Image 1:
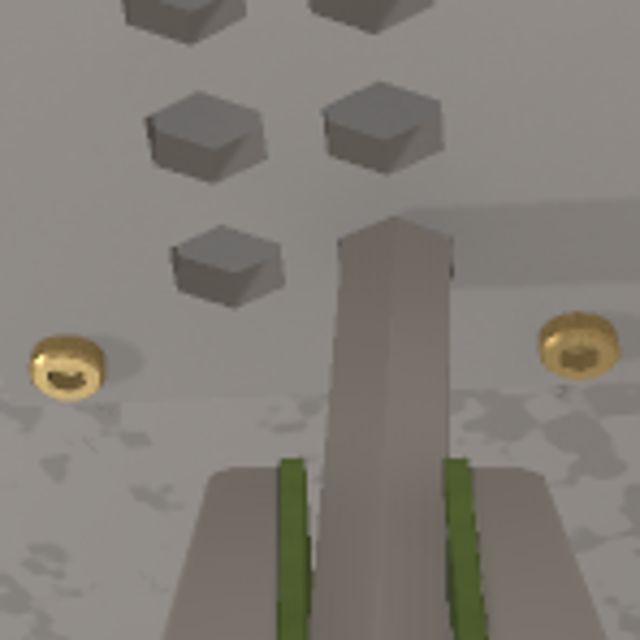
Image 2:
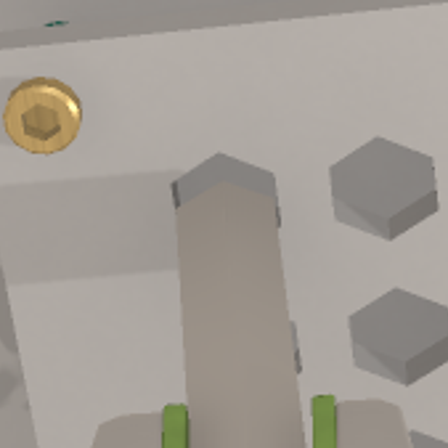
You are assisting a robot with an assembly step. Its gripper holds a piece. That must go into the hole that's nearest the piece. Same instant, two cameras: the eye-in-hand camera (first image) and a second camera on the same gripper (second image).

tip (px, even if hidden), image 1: (397, 257)
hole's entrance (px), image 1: (396, 259)
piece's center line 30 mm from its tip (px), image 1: (379, 621)
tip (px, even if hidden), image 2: (226, 221)
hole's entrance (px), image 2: (226, 204)
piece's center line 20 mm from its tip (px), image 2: (244, 412)
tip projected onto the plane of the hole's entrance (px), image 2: (227, 216)
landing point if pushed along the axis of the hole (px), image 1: (396, 250)
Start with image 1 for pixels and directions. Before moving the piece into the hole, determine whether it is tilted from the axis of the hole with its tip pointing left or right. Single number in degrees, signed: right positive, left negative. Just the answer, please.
5
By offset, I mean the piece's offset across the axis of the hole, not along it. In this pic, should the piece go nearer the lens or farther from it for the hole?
Farther
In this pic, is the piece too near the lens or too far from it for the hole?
Too near
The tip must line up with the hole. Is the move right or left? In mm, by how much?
0 mm
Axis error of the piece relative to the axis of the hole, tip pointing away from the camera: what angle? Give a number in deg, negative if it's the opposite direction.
9
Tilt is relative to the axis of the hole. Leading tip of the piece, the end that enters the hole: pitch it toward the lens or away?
Toward the lens
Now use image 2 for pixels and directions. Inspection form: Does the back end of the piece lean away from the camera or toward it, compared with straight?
The back end leans 8° away from the camera.
